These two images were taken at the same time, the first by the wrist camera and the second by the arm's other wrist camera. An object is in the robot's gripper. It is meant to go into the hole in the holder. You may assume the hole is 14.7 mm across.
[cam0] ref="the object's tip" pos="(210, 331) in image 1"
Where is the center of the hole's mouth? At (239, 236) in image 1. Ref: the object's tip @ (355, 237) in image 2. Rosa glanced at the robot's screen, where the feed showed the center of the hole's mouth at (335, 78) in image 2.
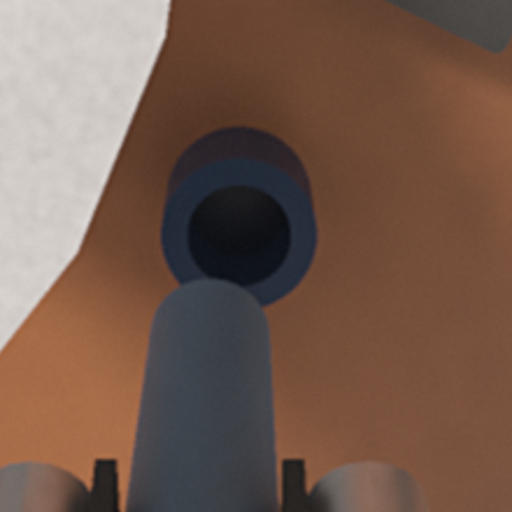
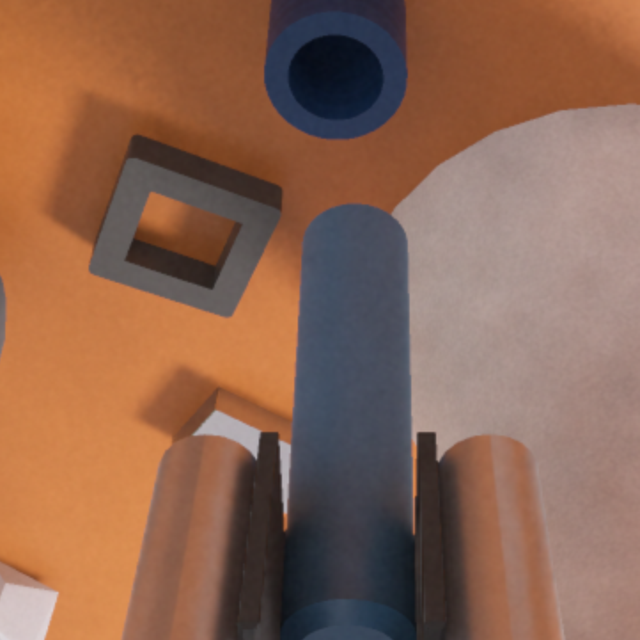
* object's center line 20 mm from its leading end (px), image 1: (207, 397)
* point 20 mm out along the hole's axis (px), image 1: (239, 283)
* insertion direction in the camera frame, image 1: [0.00, -0.48, 0.88]
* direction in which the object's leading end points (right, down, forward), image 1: [0.00, -0.48, 0.88]
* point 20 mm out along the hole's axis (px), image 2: (332, 158)
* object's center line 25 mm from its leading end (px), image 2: (353, 369)
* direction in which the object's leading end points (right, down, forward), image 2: [0.00, -0.78, 0.63]
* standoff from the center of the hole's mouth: 37.6 mm
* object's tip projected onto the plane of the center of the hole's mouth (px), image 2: (358, 78)
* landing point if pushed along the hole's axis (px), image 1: (214, 236)

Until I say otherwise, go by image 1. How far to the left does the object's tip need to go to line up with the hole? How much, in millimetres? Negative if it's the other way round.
-3.5

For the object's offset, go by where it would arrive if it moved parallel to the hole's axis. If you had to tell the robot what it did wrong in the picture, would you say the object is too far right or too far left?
I'd say it's too far left.
